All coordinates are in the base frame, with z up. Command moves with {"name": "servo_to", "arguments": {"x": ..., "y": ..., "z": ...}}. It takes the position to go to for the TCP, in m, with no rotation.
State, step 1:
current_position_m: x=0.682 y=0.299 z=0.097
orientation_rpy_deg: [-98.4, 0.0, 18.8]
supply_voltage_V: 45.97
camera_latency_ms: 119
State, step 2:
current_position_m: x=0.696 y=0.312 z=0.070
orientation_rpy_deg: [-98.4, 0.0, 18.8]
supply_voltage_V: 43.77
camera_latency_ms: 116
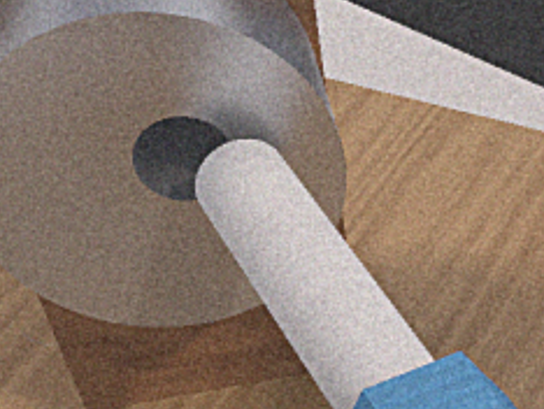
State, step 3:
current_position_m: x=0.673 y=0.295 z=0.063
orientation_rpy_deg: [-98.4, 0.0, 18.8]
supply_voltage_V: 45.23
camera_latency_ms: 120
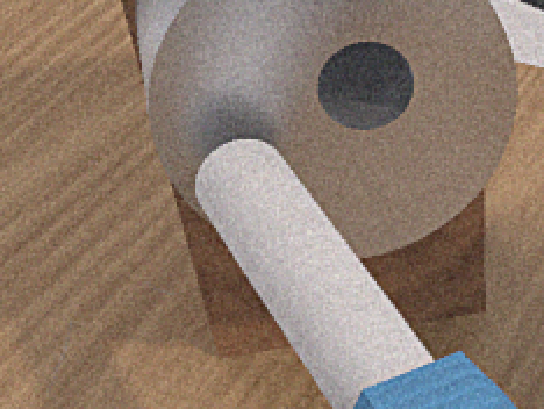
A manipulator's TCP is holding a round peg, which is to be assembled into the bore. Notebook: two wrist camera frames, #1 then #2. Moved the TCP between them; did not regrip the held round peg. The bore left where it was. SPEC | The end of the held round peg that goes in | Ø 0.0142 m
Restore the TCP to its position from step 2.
{"name": "servo_to", "arguments": {"x": 0.696, "y": 0.312, "z": 0.070}}
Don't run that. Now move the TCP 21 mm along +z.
{"name": "servo_to", "arguments": {"x": 0.673, "y": 0.295, "z": 0.084}}
